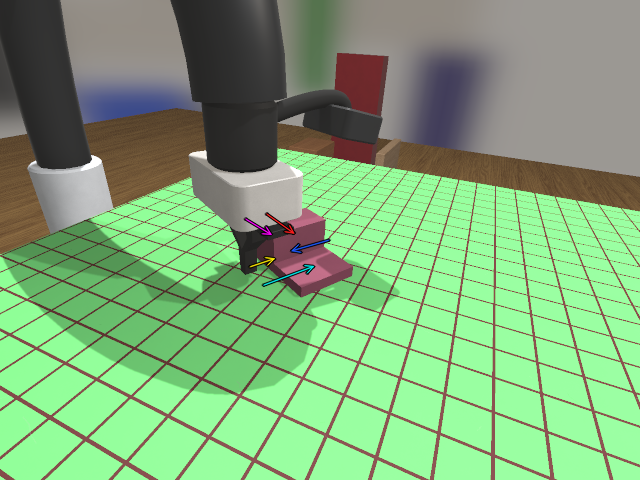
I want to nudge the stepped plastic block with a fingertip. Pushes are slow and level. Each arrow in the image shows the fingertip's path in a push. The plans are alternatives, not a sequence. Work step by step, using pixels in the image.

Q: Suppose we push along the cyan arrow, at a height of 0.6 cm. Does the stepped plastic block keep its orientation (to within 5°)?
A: Center of mass: (296, 246)
Path: (263, 285) to (313, 266)
Looking along the push, its line passes 2.5 cm right of the center of mass.
Pushing on the right turns it counterclockwise.
Answer: No

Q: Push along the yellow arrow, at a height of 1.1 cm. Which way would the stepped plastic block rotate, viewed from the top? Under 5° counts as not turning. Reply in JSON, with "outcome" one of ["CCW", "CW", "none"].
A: Center of mass: (296, 246)
Path: (250, 266) to (274, 258)
The line of the push goes through the center of mass.
That leaves almost no lever to turn it.
Answer: {"outcome": "none"}
